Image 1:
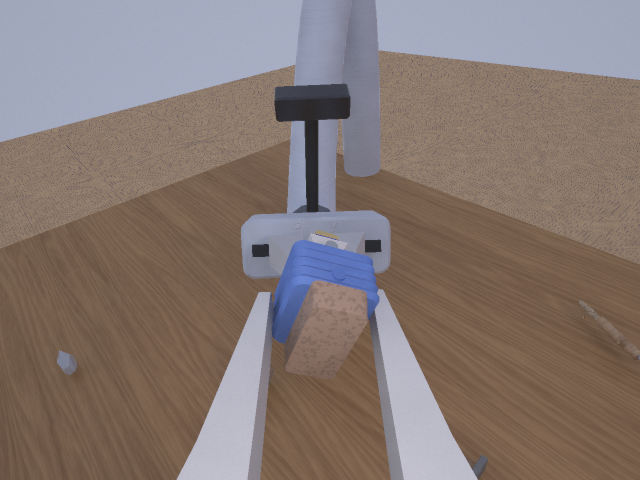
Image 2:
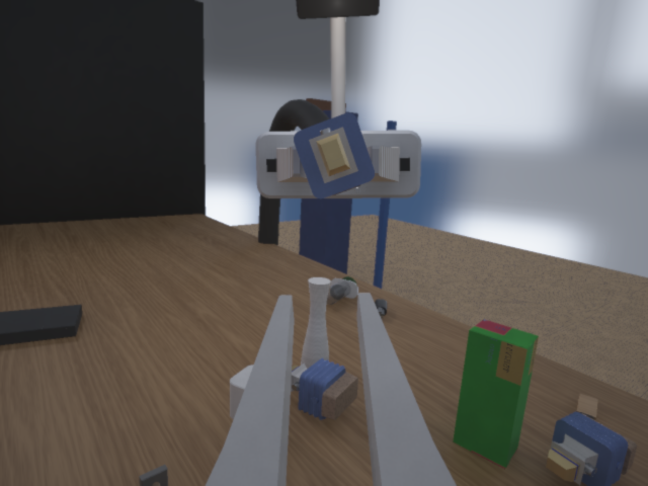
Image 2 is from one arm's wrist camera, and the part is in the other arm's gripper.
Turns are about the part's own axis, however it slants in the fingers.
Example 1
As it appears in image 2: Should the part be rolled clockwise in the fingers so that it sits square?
Yes
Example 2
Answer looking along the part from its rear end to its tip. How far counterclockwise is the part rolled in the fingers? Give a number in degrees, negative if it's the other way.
-20
